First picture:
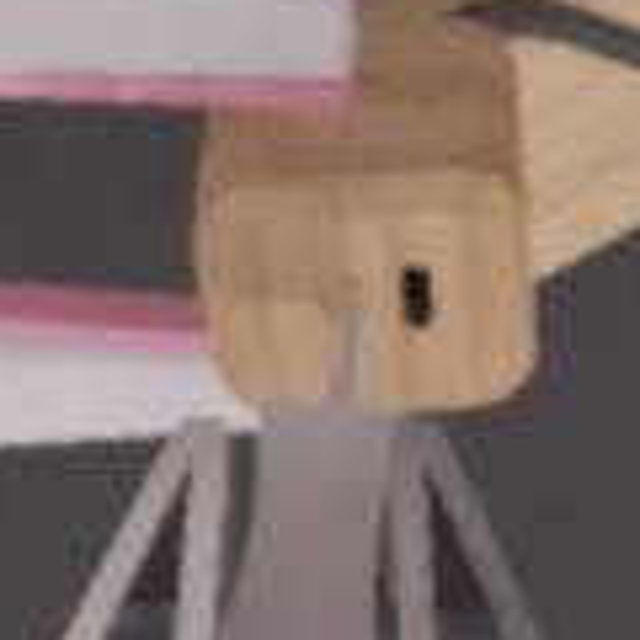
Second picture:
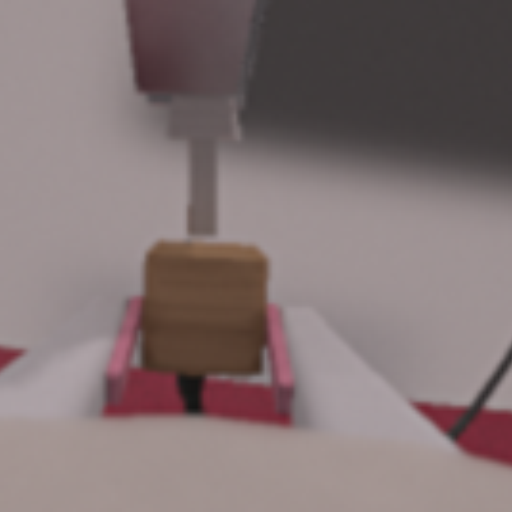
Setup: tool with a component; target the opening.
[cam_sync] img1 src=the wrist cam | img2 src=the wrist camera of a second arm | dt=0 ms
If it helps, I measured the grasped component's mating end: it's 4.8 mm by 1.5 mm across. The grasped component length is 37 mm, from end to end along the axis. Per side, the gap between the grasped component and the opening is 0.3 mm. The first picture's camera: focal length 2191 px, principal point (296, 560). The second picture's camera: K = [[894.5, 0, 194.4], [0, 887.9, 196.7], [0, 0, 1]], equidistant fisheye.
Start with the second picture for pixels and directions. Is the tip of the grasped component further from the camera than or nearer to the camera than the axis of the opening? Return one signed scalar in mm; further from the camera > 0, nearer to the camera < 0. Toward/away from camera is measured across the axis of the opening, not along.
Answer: -4.1
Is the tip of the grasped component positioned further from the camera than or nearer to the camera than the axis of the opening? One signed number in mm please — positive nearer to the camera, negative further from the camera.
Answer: +4.1
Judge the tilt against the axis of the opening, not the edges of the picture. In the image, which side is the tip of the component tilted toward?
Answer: Right
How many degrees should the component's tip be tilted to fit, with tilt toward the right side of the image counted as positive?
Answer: -2°
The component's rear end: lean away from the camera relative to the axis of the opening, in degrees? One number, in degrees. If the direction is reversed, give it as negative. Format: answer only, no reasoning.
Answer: -4
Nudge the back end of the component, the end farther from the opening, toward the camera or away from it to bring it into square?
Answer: Away from it
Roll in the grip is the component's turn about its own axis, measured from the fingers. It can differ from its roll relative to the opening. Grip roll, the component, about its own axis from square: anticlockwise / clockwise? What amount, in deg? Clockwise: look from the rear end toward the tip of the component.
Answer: 0°
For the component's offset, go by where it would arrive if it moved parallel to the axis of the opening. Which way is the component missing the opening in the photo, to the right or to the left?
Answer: It's missing it to the right.
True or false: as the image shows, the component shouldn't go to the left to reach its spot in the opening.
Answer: False
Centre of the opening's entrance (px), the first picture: (417, 296)
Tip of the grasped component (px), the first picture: (354, 319)
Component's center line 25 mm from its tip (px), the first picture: (315, 581)
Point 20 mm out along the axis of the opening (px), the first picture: (419, 508)
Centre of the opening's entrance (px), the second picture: (198, 242)
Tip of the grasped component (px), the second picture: (202, 236)
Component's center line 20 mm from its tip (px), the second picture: (203, 114)
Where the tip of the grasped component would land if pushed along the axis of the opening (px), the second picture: (202, 243)
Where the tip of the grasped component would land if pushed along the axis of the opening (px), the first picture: (355, 309)
